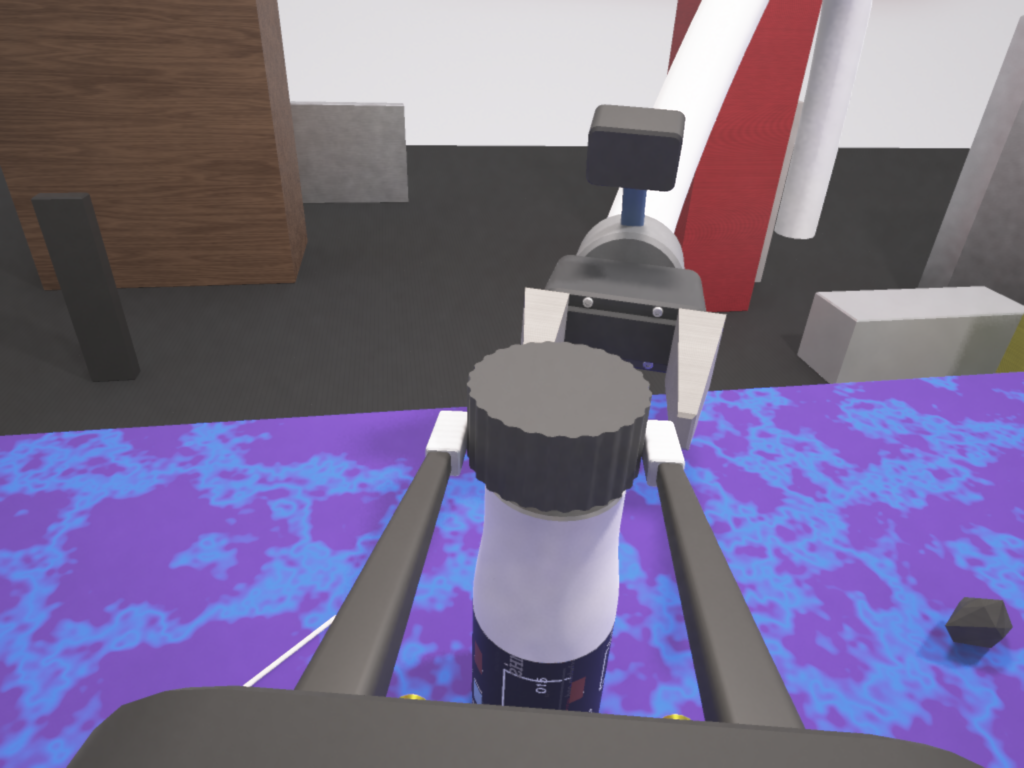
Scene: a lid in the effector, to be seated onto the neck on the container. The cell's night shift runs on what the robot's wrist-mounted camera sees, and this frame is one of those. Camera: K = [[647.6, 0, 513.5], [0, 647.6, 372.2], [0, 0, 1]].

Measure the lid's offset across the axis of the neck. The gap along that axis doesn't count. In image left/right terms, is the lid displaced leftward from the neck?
Yes
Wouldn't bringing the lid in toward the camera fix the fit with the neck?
No
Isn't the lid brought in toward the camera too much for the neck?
Yes
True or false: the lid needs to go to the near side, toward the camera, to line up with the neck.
False
